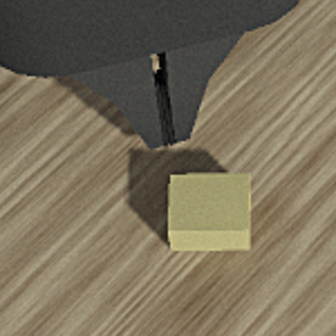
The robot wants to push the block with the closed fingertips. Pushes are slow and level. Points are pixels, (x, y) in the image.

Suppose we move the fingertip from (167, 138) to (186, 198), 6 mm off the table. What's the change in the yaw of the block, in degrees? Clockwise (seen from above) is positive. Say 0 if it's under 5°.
-18
